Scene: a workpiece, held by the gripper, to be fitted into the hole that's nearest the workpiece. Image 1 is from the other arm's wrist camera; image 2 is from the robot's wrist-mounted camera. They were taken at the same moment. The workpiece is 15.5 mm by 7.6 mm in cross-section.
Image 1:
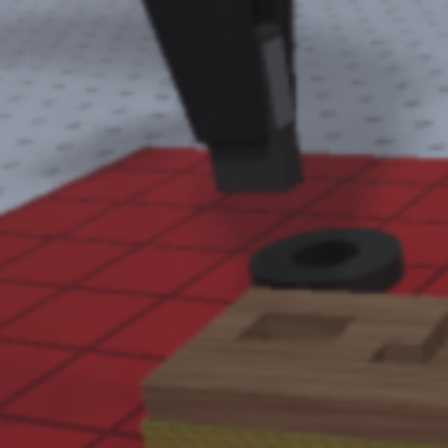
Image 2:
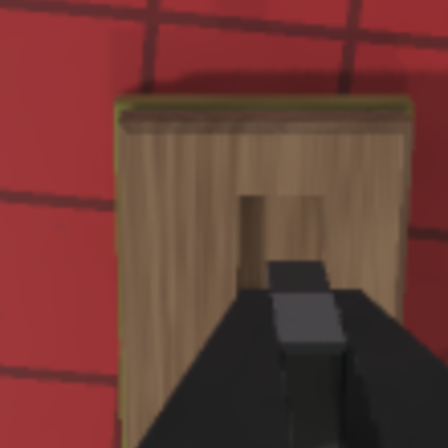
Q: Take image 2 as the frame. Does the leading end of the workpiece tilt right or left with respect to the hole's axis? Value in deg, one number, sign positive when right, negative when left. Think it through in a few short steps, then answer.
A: Leading end at [293, 313]
30 mm back along its center line: [311, 409]
If it were straight, that would be at [311, 408]
The difference has a component of 0.1 px left
At about 8.77 px/mm, that's 0.1 / 8.77 = 0.0 mm
Its back end leans asin(0.0 / 30) = 0° that way
Answer: 0

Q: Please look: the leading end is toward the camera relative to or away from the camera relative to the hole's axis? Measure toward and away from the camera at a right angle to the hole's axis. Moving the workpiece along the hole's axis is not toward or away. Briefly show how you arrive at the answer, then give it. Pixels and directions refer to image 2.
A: Image 2: leading end at [293, 313], hole at [279, 259]
Image 1: leading end at [260, 187], hole at [296, 327]
Let g be the gap along the axis, d the offset away from image 2's camera, and s the offset to the right in image 2
s ≈ 0.5 mm
In image 2 it looks 7.6 mm out along the axis: 0.32 g + 0.95 d = 7.6
In image 1 it looks 28.4 mm out along the axis: 0.92 g - 0.12 d + 0.38 s = 28.4
Solving: g = 30.4 mm, d = -2.2 mm
Answer: Toward

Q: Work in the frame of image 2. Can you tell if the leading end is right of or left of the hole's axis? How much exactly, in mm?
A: Right, 0.5 mm
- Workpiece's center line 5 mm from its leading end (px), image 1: [256, 162]
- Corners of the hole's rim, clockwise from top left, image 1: [235, 339], [265, 311], [357, 316], [331, 344]
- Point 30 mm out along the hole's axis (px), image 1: [272, 189]
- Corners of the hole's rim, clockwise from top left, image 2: [237, 194], [324, 194], [320, 322], [236, 322]
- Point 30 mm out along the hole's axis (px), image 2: [292, 329]
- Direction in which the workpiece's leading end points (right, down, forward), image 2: [0.00, -0.34, 0.94]
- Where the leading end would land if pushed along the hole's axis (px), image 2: [280, 245]
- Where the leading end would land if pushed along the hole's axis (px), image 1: [286, 327]
